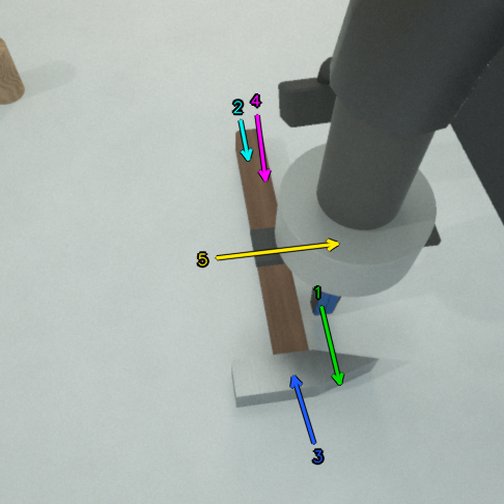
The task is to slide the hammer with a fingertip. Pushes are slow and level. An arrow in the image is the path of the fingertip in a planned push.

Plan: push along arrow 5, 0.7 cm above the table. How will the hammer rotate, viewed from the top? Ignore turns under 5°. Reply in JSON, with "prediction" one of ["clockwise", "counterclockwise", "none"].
{"prediction": "clockwise"}
